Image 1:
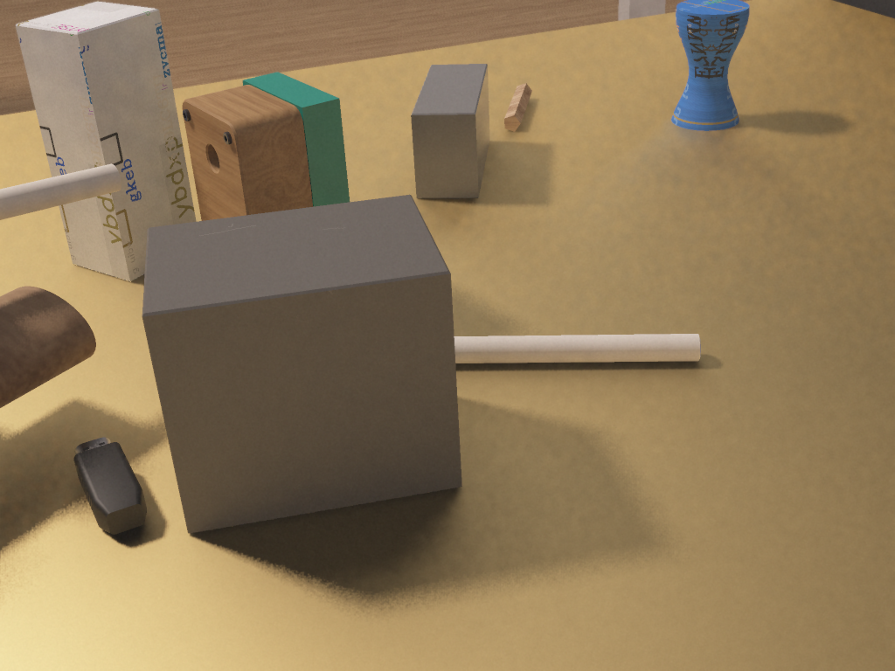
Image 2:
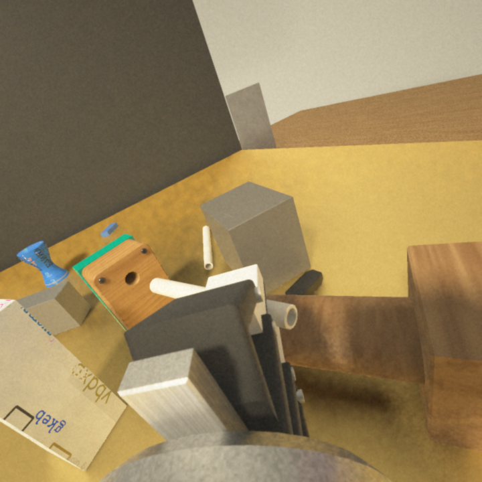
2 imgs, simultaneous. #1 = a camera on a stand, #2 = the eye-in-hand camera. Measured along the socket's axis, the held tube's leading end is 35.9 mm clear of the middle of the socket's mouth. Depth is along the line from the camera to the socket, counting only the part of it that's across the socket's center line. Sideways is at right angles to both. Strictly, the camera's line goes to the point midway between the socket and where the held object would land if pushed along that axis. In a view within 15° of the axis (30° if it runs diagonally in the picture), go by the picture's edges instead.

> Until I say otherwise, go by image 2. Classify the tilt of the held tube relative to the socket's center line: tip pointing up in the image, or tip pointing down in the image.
Down
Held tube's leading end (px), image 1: (114, 177)
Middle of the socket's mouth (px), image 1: (212, 158)
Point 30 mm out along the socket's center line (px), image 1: (131, 180)
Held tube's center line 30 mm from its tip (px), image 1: (26, 198)
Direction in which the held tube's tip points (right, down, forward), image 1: [0.74, -0.30, 0.60]
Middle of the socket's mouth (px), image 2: (132, 278)
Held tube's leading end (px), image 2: (156, 285)
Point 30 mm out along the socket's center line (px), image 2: (151, 289)
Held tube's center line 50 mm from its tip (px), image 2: (211, 298)
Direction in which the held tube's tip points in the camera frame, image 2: [-0.75, -0.01, 0.67]
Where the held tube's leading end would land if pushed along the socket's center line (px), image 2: (132, 272)
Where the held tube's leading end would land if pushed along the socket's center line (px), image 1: (214, 151)
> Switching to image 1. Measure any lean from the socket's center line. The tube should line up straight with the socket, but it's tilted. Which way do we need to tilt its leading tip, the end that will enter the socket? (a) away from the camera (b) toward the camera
b
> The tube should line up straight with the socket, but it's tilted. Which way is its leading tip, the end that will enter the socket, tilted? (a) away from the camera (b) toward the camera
a
